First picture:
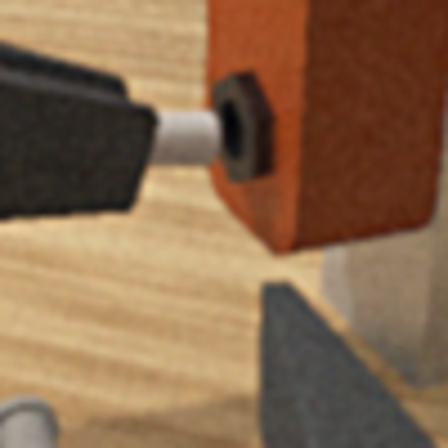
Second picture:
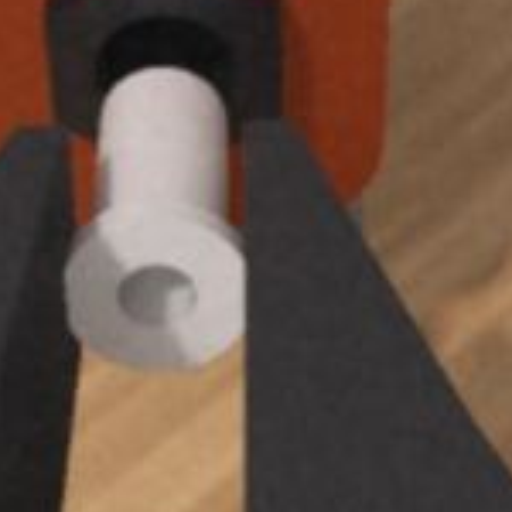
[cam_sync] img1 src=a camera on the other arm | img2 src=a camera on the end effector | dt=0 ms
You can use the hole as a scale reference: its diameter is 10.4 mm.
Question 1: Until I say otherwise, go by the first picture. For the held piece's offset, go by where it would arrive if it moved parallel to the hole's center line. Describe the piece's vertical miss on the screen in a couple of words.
Too far down
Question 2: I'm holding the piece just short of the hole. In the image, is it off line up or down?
down
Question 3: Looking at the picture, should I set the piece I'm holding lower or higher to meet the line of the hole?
higher
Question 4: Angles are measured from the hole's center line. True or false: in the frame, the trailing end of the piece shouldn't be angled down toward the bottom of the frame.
False
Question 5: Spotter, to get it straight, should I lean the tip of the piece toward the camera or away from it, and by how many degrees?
Toward the camera, 4°
